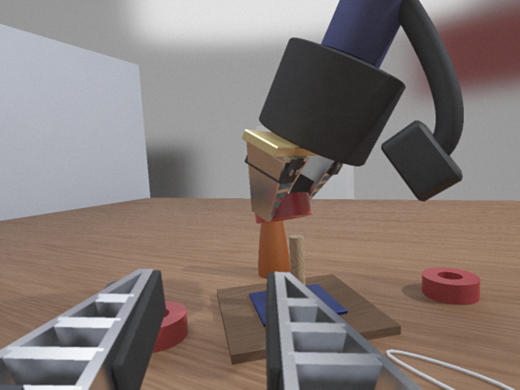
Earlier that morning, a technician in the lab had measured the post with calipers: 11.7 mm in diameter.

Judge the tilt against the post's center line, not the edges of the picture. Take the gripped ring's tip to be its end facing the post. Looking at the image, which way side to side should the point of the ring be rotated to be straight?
Left

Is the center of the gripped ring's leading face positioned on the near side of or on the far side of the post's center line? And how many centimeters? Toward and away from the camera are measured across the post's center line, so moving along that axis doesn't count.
Unclear from this view: probably between 1.5 cm to the near side and 0.0 cm. I'd look again from closer, or from another side.

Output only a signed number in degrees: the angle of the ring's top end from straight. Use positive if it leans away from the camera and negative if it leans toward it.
13.2
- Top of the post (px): [296, 236]
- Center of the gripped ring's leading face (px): [284, 219]
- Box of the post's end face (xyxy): [288, 234, 303, 238]
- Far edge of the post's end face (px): [296, 234]
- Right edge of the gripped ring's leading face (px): [312, 214]
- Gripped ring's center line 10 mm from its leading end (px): [281, 206]
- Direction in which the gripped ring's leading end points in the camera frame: [0.16, 0.98, -0.14]
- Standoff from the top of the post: 1.5 cm
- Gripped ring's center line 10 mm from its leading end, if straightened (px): [283, 206]
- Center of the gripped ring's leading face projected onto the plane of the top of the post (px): [284, 238]
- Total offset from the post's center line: 1.0 cm
